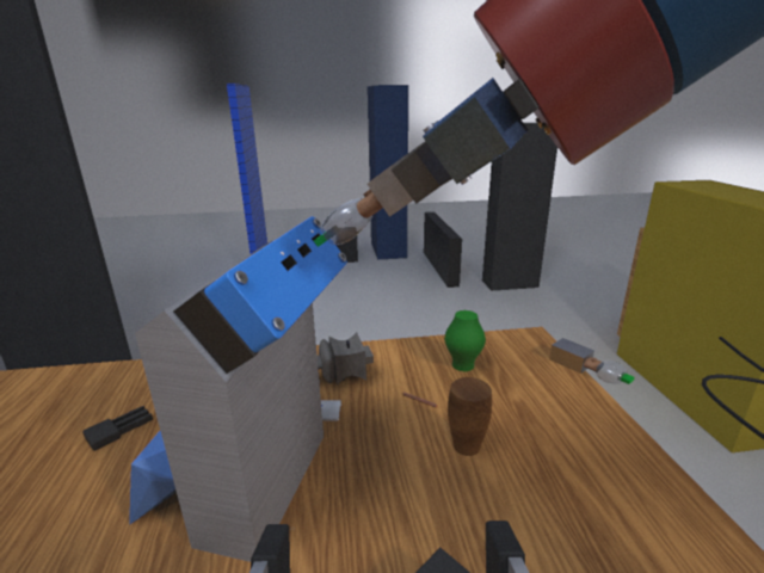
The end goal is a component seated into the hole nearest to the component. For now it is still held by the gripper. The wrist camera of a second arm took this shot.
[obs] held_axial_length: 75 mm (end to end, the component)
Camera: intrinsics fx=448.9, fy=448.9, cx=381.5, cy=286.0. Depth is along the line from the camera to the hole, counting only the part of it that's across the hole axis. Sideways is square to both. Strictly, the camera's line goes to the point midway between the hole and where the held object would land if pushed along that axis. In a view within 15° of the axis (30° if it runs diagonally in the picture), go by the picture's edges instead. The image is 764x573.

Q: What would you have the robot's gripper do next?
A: It's lined up and straight, so slide it straight in.
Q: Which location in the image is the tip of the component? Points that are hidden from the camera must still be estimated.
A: (319, 241)
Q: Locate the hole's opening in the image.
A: (289, 262)
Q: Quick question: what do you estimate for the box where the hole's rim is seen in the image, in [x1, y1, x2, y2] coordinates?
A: [281, 255, 296, 270]
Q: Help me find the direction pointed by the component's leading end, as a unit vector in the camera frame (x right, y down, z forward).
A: [-0.78, 0.47, 0.41]
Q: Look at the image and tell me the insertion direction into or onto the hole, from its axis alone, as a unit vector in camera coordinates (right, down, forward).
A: [-0.78, 0.47, 0.41]
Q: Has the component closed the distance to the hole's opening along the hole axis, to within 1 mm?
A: No
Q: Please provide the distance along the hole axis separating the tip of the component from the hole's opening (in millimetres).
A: 21.7
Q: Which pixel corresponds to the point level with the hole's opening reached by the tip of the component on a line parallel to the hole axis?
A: (289, 262)
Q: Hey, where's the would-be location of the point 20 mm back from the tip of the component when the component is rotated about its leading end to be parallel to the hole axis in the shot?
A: (349, 220)
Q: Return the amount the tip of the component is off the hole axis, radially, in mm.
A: 0.0
